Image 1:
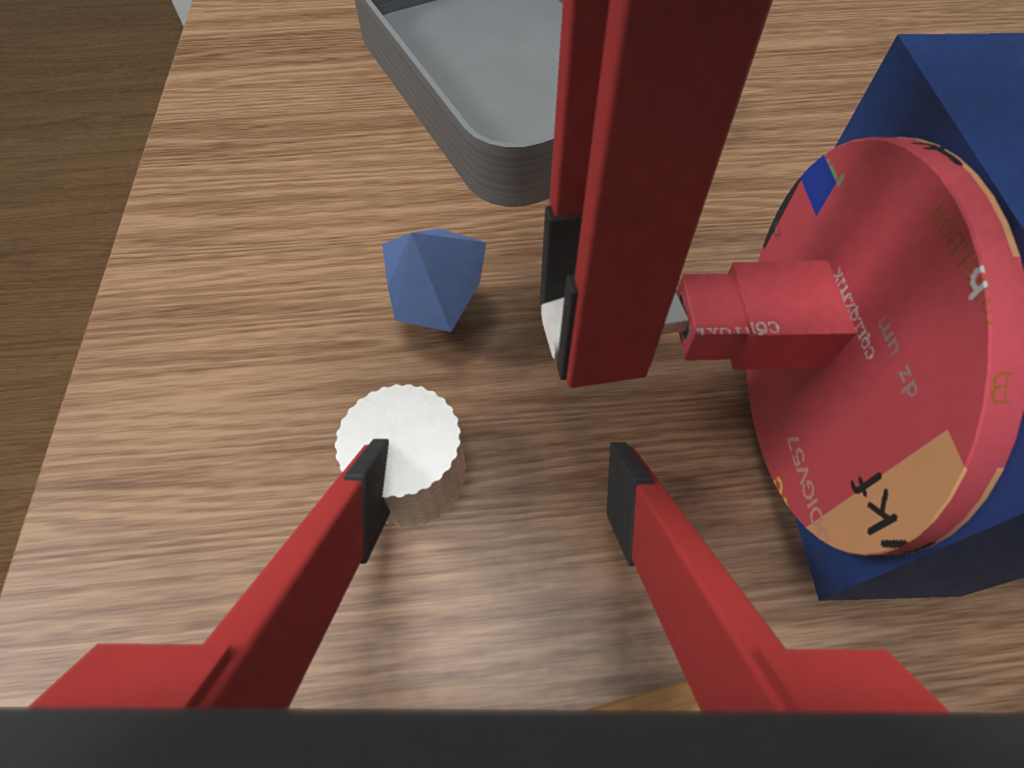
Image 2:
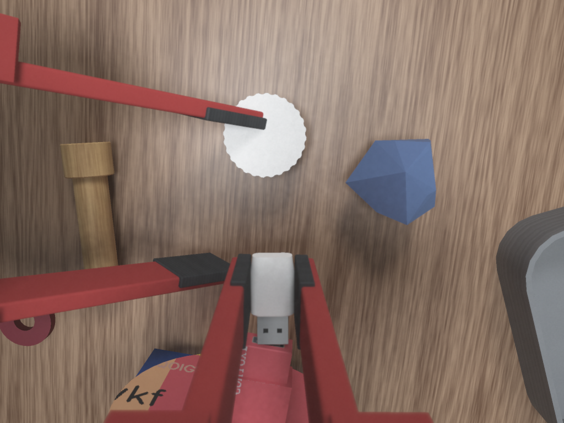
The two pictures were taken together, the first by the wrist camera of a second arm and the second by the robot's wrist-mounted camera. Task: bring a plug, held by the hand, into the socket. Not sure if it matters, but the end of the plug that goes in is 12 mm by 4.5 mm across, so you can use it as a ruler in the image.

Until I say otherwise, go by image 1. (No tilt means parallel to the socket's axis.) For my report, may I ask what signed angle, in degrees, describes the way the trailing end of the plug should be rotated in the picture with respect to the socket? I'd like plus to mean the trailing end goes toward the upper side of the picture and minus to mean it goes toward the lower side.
+9°

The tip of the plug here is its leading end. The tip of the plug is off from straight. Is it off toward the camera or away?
away

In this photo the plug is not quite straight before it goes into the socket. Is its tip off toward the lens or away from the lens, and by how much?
Away from the lens, 4°

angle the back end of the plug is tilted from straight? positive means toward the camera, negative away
+4°

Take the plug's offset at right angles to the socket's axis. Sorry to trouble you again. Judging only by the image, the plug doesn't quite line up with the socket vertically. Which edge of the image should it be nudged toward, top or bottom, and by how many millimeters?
Bottom, 2.4 mm
